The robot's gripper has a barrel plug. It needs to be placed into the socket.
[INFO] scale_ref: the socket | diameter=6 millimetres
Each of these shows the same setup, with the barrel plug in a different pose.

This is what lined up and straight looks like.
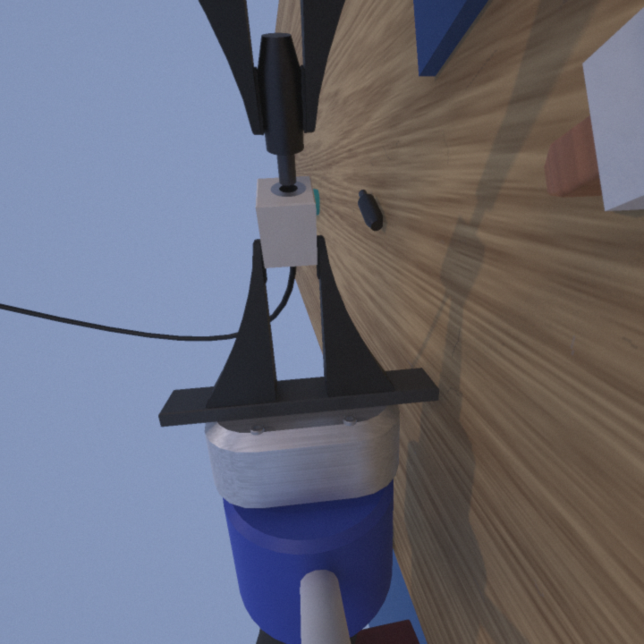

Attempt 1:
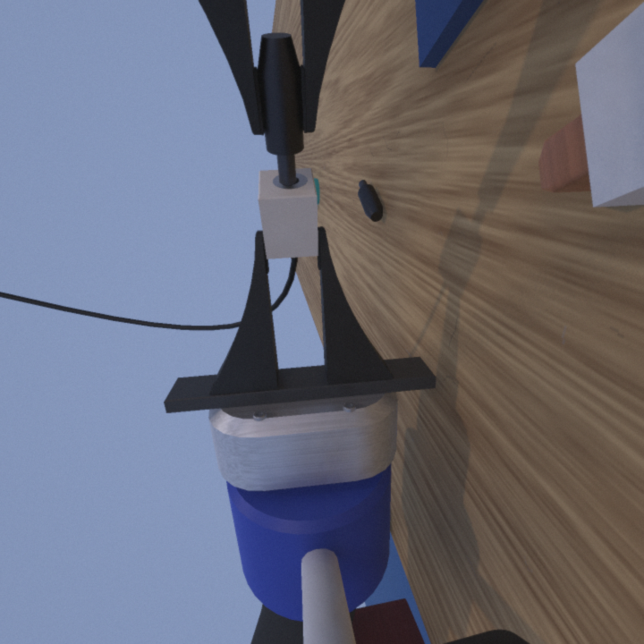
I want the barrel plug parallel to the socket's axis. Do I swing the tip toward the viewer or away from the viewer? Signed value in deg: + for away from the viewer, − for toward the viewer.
0
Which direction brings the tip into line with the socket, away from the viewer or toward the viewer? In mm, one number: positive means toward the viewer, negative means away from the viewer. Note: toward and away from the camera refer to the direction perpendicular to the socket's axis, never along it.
-3
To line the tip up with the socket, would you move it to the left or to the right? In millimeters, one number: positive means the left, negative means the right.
-1

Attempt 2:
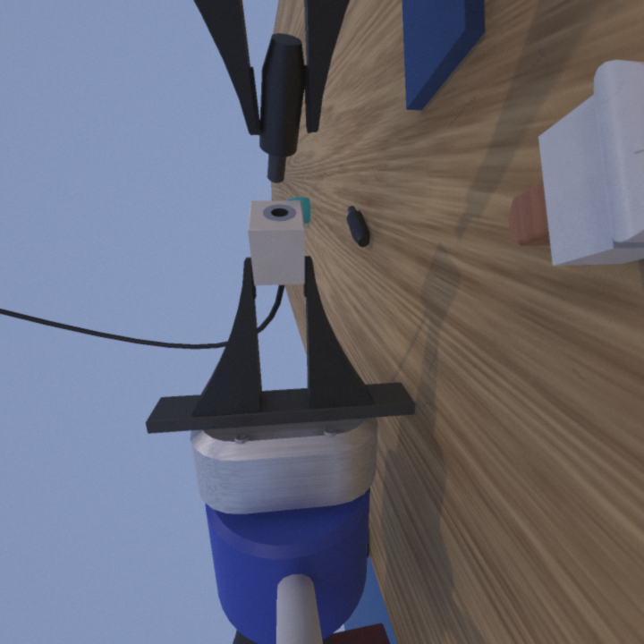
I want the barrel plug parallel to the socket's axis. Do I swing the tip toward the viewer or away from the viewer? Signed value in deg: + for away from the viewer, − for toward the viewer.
-9
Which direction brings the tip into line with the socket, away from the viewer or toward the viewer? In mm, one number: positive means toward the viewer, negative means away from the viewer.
+1
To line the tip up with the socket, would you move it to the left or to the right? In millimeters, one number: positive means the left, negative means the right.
-1

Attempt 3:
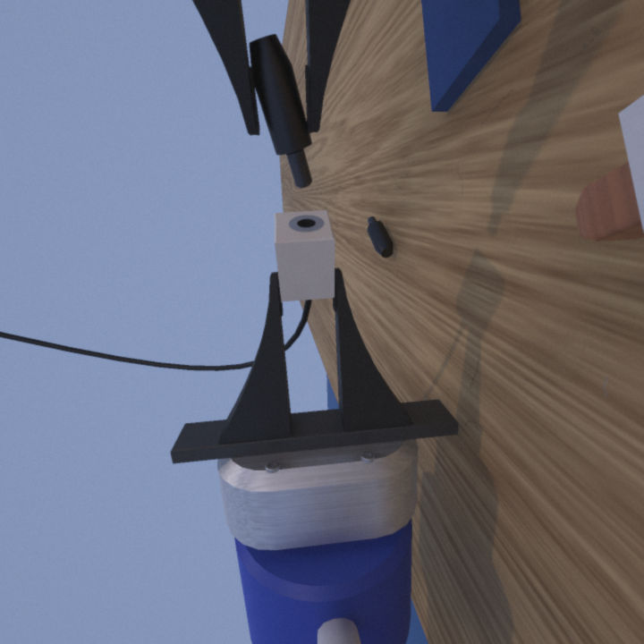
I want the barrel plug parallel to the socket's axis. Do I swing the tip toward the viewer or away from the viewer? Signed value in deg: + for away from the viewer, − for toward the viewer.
+8
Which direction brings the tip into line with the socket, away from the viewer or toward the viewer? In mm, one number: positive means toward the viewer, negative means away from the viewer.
+5
